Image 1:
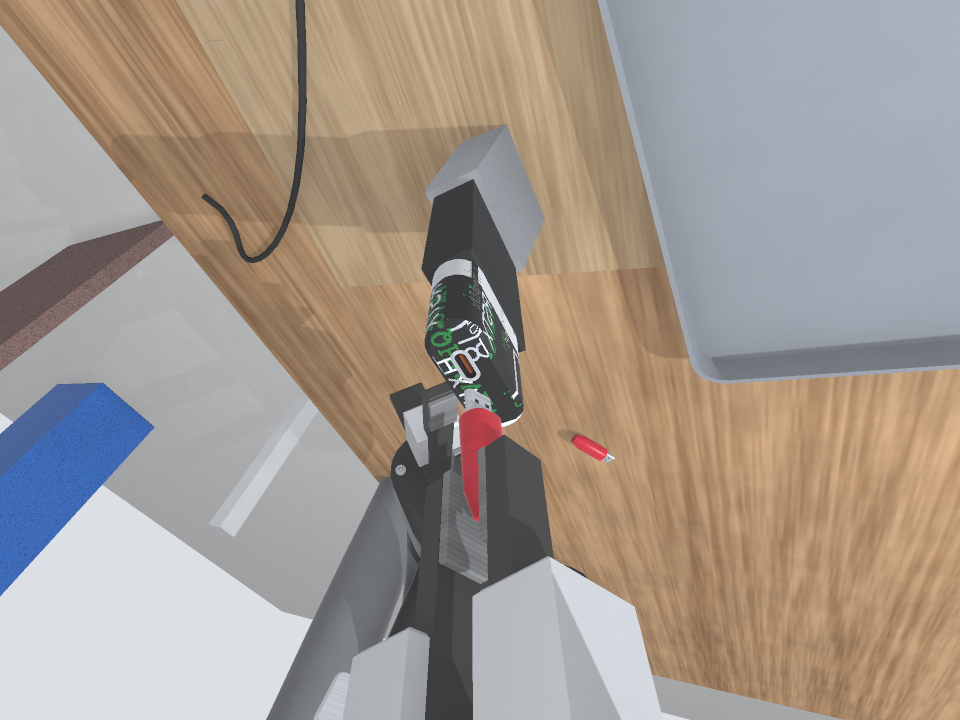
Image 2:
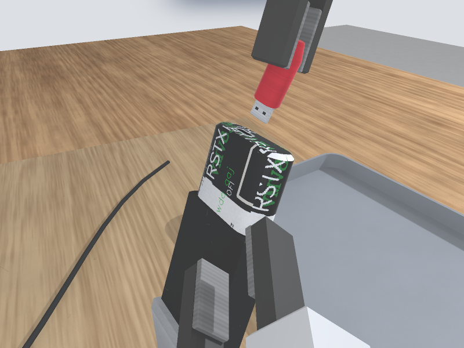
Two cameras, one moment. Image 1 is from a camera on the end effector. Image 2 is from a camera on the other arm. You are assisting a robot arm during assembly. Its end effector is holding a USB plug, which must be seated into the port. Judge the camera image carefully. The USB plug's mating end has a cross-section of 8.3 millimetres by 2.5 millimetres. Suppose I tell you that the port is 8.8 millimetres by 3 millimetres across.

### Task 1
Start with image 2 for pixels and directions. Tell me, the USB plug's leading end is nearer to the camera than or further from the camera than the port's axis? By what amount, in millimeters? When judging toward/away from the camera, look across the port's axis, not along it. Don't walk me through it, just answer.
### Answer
Nearer, 2.4 mm
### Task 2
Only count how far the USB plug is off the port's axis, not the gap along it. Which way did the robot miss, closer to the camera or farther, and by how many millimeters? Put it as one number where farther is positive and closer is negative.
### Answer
-2.4 mm
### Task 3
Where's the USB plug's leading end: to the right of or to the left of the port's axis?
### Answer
Right
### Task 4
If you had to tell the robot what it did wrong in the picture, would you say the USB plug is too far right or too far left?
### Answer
I'd say it's too far right.
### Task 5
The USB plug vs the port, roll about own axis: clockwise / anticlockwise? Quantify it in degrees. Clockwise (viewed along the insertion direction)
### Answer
Anticlockwise, 20°
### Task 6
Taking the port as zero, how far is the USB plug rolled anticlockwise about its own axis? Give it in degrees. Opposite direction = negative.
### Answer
20
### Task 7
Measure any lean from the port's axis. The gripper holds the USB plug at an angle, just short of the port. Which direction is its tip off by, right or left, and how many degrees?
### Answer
Left, 8 degrees
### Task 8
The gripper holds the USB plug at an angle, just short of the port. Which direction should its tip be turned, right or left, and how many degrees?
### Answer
Right, 8 degrees
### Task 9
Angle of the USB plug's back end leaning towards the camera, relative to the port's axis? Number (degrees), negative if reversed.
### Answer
11
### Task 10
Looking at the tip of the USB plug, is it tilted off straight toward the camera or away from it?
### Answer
Away
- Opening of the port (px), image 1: (465, 366)
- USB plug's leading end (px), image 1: (477, 395)
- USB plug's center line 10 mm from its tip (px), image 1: (480, 429)
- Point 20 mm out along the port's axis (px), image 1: (464, 421)
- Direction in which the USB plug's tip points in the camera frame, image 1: [-0.08, -0.77, 0.63]
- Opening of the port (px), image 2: (244, 132)
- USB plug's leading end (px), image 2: (258, 118)
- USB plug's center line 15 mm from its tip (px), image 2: (275, 82)
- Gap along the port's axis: 7.3 mm
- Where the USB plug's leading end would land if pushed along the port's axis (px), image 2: (253, 136)
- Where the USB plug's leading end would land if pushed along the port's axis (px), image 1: (477, 376)
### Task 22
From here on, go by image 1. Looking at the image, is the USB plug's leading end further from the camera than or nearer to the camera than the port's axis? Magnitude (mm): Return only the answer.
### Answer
Further, 3.3 mm
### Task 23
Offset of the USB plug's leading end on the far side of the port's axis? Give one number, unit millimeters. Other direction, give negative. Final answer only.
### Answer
3.3
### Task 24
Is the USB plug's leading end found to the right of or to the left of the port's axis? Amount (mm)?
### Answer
Right, 3.1 mm
